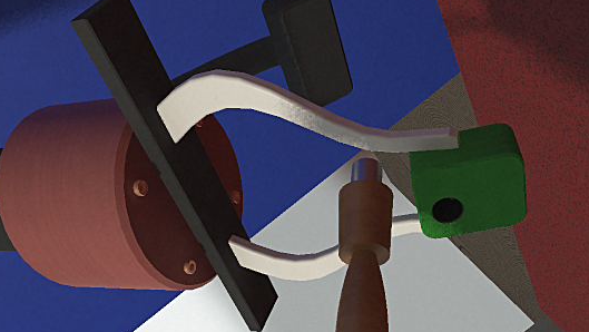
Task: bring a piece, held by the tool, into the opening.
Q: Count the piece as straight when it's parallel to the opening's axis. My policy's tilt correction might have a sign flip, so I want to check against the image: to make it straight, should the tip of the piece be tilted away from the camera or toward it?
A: The tip should be tilted away from the camera.
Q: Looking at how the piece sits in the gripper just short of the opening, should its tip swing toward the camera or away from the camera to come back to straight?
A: Its tip should swing 17° away from the camera.
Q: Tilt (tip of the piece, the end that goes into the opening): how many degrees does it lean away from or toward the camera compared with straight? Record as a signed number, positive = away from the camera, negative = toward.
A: -17°
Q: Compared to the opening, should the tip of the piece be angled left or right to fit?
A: Left.
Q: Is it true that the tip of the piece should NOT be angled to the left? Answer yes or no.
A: no
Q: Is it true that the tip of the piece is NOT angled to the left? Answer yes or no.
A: yes
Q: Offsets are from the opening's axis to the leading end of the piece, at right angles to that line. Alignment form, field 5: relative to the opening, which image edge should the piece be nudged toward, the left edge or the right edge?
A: Right edge
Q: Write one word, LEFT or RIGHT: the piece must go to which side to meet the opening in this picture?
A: RIGHT
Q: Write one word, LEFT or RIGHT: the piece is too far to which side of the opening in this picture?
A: LEFT
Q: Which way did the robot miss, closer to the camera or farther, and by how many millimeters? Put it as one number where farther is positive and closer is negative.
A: -17.8 mm
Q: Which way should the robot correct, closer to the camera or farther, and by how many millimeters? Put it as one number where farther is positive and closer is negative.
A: +17.8 mm
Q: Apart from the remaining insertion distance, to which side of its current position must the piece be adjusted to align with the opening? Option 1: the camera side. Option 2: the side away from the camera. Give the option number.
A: 2
